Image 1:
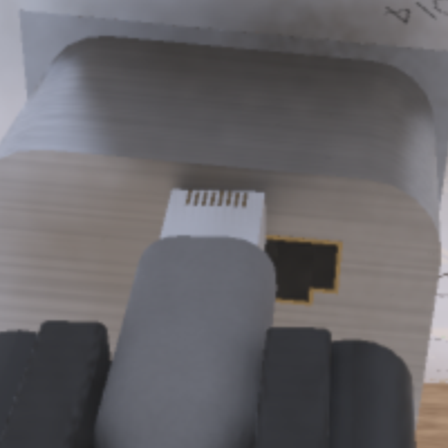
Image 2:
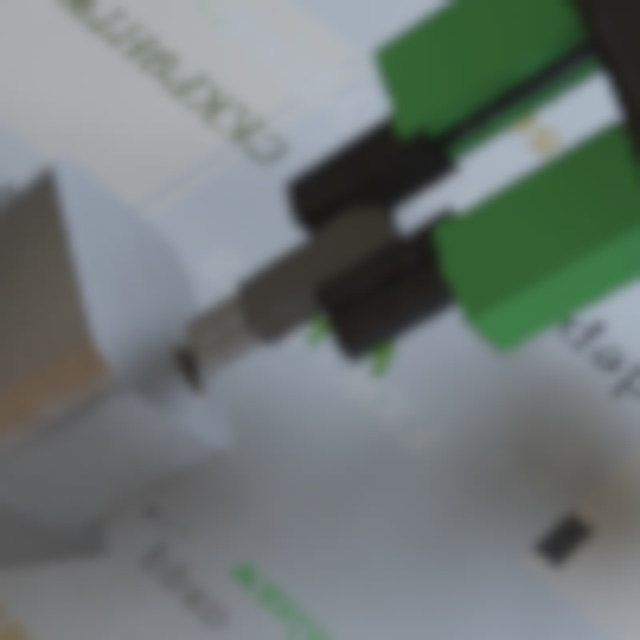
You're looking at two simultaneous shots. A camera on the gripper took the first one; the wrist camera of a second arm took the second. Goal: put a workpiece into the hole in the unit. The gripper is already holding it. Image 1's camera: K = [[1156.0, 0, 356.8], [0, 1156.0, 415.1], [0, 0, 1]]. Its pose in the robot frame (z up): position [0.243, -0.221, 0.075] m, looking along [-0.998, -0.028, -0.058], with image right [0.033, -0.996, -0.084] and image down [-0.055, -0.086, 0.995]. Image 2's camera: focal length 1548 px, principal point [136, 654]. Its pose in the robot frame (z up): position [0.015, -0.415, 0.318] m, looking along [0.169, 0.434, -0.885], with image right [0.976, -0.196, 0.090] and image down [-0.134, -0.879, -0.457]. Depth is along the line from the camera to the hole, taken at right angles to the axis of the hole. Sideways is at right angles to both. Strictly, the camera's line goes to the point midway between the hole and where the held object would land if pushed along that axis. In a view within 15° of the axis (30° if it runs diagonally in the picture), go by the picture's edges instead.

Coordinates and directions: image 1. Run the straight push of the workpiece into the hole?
Not yet. Tilt the workpiece's tail end 2° left and 2° towards the camera, pivoting on its tip. Turn it 3° clockwise, as seen from its tail end. Shift the workpiece 0.010 m right and 0.005 m away from the camera. Then slide it straight in.
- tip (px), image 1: [219, 212]
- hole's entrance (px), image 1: [291, 263]
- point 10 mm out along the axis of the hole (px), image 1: [285, 304]
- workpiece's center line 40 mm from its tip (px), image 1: [183, 416]
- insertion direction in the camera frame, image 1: [0.03, -0.61, 0.79]
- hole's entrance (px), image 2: [190, 370]
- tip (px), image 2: [199, 347]
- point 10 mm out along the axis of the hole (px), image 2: [227, 347]
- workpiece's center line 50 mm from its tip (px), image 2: [390, 231]
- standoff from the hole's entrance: 0.000 m
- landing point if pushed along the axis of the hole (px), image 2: [198, 348]
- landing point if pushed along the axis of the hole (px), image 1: [220, 211]
